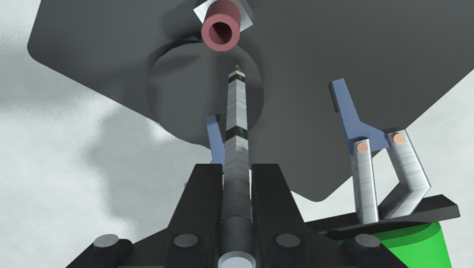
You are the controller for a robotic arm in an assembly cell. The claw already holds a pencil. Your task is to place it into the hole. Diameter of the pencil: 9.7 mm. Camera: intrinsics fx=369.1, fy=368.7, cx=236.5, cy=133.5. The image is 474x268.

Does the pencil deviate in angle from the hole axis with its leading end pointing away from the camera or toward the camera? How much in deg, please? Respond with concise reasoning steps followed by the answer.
If it were straight, the pencil would be seen about 26° from end-on
It's seen about 21° from end-on
Its back end leans 26 - 21 = 5° toward the camera, so its leading end points away from the camera
Answer: away, 5°

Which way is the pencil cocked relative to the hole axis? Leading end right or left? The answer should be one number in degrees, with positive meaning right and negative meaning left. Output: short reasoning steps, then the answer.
Leading end at (236, 65)
50 mm back along its center line: (236, 104)
If it were straight, that would be at (233, 112)
The difference has a component of 2.2 px right
At about 2.14 px/mm, that's 2.2 / 2.14 = 1.0 mm
Its back end leans asin(1.0 / 50) = 1° that way, so its leading end points left
Answer: -1

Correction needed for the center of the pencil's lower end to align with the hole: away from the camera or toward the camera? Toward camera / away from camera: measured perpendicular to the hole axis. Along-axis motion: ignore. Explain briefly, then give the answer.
Leading end at (236, 65), hole at (220, 33)
Gap along the axis ≈ 4.4 mm
Pushed straight in, it lands at (237, 62)
Its miss has a component of 26.4 px away from the camera
Scale that way ≈ 1.64 px/mm
Offset = 26.4 / 1.64 = 16.1 mm
Answer: toward

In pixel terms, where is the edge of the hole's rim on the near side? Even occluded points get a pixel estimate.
(221, 21)

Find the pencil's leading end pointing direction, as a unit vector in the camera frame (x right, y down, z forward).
[0.00, -0.52, 0.86]
